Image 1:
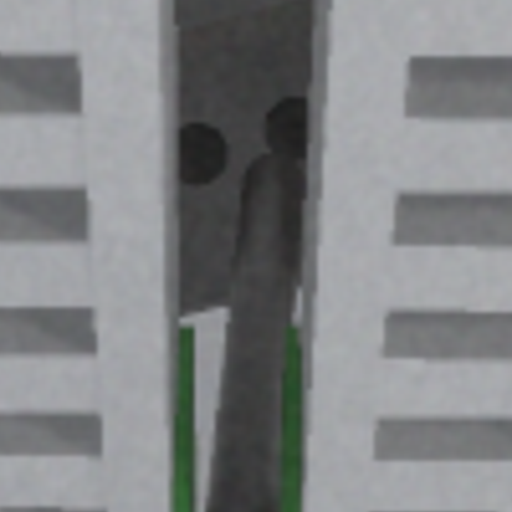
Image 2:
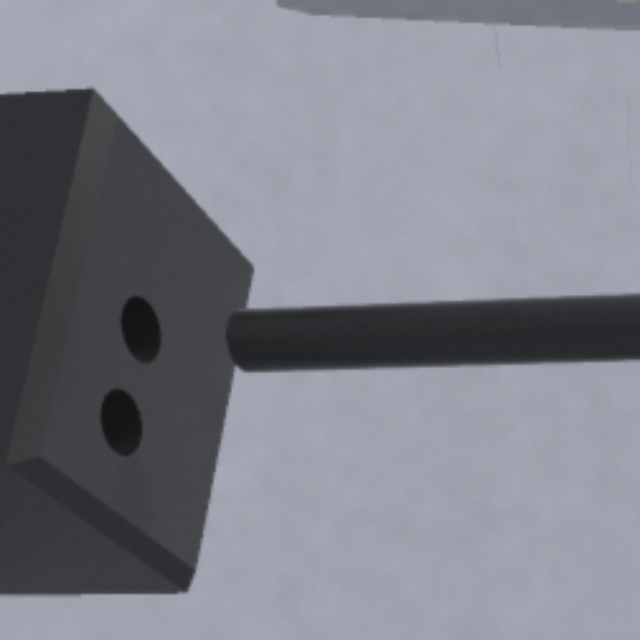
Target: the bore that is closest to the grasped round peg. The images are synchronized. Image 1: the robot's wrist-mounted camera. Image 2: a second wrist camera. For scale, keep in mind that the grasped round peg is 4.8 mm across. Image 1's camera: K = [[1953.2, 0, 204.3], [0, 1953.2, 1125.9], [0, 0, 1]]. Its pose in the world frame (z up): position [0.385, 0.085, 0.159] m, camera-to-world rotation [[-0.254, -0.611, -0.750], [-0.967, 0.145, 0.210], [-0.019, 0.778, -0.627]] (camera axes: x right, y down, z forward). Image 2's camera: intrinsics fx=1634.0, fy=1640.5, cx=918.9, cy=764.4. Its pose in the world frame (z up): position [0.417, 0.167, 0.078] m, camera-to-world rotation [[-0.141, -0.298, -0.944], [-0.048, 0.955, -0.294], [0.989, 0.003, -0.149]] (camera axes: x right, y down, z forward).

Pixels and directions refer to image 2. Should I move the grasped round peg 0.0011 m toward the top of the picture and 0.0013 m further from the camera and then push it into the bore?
Not yet. Swing the grasped round peg's back end 3 degrees further from the camera, pivoting on its tip. Then make that move, and slide it straight in.
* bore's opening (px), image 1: [295, 129]
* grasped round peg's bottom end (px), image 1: [273, 184]
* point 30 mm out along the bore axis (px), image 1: [299, 323]
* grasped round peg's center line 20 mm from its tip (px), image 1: [262, 307]
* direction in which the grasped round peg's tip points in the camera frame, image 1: [0.06, -0.75, 0.66]
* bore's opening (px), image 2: [141, 329]
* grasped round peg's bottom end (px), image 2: [245, 341]
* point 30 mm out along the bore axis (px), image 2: [503, 315]
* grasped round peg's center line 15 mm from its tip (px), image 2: [422, 334]
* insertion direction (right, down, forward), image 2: [-0.99, 0.00, 0.15]
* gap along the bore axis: 0.0094 m
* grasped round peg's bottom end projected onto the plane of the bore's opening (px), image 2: [133, 345]
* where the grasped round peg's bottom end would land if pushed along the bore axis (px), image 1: [273, 128]
